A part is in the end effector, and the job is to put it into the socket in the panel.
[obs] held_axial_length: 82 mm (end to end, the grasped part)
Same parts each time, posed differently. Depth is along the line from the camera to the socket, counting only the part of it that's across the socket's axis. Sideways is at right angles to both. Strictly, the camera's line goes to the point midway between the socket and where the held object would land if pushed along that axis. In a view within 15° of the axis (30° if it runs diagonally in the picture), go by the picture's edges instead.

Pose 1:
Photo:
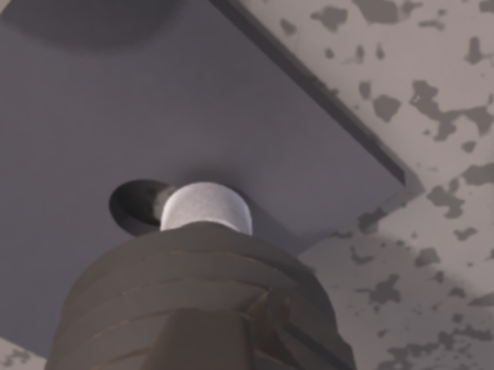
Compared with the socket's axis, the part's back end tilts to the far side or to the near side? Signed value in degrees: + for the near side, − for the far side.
16
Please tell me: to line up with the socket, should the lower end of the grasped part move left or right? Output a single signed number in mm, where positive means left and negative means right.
12.4
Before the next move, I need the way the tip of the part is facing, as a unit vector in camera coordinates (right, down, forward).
[-0.15, -0.60, 0.78]

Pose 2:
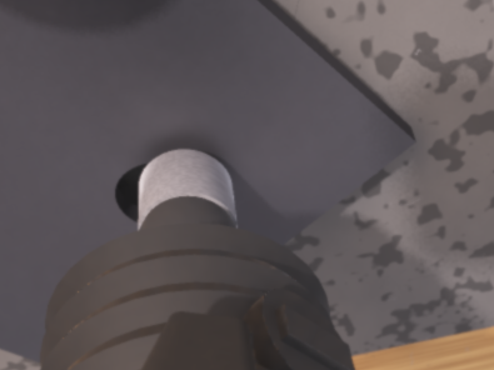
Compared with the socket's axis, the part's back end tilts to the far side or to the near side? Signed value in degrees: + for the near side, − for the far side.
8
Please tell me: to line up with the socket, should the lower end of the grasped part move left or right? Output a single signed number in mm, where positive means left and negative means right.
5.5
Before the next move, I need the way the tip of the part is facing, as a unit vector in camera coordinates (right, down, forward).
[-0.19, -0.70, 0.69]

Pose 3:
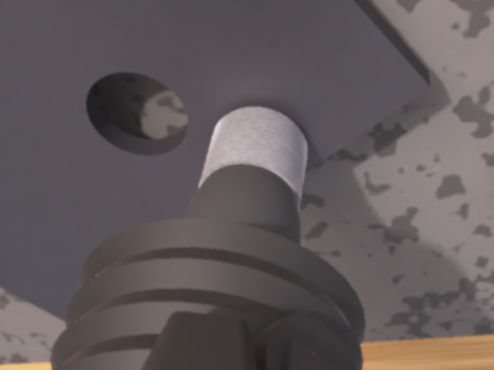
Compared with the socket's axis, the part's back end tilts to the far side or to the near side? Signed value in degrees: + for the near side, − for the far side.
-2
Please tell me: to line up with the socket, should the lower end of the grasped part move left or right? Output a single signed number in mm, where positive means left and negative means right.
25.7
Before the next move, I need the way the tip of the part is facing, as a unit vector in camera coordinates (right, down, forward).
[0.06, -0.80, 0.59]

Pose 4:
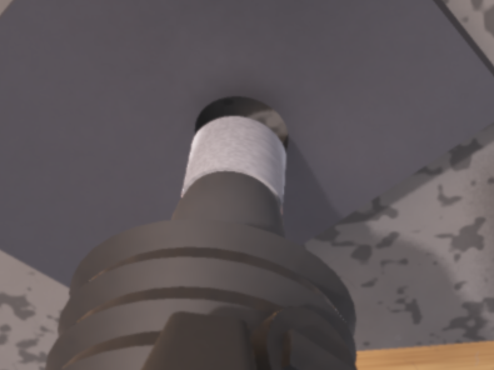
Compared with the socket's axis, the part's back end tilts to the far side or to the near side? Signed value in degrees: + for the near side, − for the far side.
0
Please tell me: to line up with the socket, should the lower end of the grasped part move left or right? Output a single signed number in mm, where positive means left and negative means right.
0.0
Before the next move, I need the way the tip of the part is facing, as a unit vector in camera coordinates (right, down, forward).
[-0.01, -0.78, 0.62]

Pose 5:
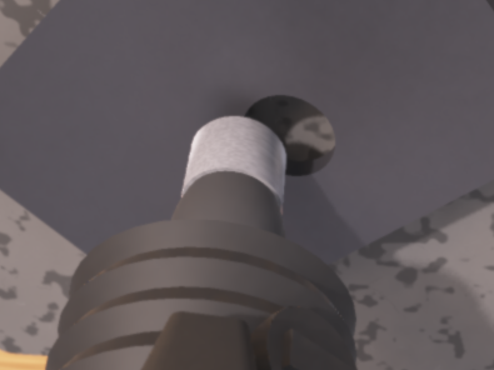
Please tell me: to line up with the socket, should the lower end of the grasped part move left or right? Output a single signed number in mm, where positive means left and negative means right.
-8.3
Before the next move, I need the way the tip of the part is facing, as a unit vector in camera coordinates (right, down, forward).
[-0.01, -0.78, 0.62]

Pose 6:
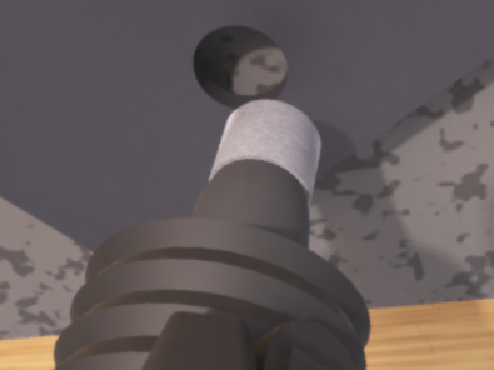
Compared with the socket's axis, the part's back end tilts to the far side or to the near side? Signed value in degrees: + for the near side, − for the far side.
-5
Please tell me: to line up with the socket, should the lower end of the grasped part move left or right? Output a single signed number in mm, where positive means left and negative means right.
8.8
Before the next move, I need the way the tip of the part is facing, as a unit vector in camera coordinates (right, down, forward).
[0.10, -0.82, 0.57]

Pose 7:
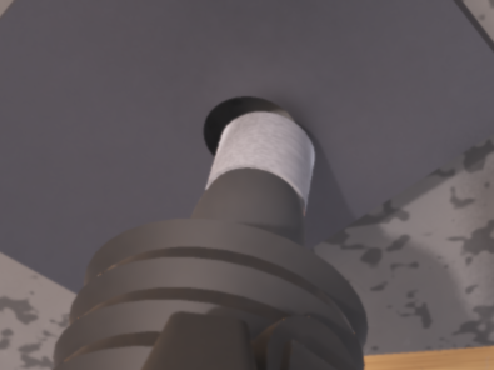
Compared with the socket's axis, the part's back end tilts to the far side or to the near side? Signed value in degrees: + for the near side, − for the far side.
-2
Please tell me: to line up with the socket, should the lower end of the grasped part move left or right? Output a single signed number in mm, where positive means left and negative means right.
3.8
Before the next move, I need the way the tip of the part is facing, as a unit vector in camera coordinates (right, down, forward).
[0.08, -0.79, 0.61]

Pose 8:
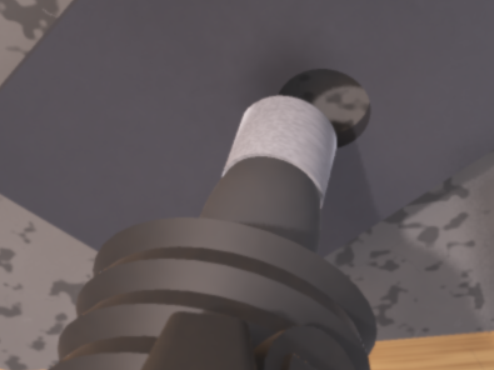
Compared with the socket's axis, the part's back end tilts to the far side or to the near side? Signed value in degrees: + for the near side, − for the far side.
-6
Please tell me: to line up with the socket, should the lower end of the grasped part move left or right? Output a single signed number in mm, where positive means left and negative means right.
-6.8
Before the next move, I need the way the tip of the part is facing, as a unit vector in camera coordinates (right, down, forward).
[0.15, -0.82, 0.55]
